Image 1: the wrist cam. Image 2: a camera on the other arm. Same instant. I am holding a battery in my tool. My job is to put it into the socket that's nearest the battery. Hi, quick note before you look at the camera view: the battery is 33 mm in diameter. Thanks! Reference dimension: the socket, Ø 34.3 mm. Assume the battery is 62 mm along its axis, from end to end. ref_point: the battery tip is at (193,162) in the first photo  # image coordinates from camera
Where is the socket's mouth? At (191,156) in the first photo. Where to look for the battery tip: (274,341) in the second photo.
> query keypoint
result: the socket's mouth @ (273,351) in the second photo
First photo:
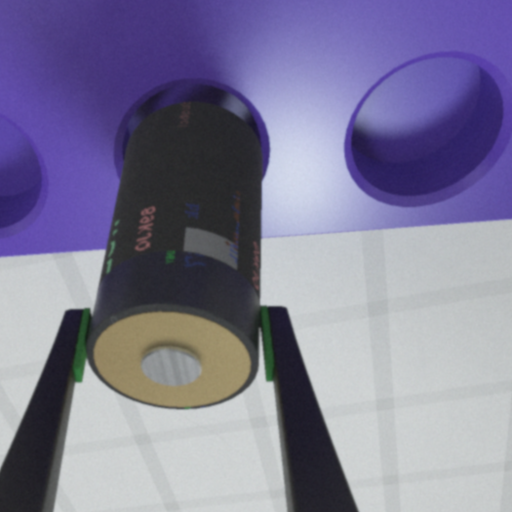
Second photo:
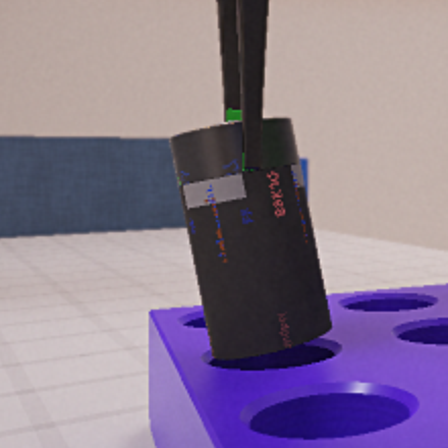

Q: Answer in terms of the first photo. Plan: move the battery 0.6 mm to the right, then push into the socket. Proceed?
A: No. That move goes the wrong way. Swing the battery's tail end 3.7° to the right and 10.1° toward the viewer, pivoting on its tip. Move the battery 0.6 mm to the left. Then slide it straight in.
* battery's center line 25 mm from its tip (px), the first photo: (185,233)
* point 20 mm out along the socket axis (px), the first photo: (190,198)
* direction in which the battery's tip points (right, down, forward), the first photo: [0.11, -0.80, 0.59]
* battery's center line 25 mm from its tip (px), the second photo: (256,254)
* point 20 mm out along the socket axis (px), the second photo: (272,280)
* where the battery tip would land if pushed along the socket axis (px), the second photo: (274,352)
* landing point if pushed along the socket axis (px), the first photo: (193,156)
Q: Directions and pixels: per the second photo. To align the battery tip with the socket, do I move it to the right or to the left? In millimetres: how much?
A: 0.2 mm left
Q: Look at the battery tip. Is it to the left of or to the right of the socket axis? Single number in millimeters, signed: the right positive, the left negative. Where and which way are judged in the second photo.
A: 0.2
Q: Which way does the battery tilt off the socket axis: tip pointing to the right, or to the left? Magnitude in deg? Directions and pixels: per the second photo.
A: 10.4° right
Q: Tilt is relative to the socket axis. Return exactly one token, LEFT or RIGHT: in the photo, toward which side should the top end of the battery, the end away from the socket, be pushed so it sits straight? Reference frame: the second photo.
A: RIGHT
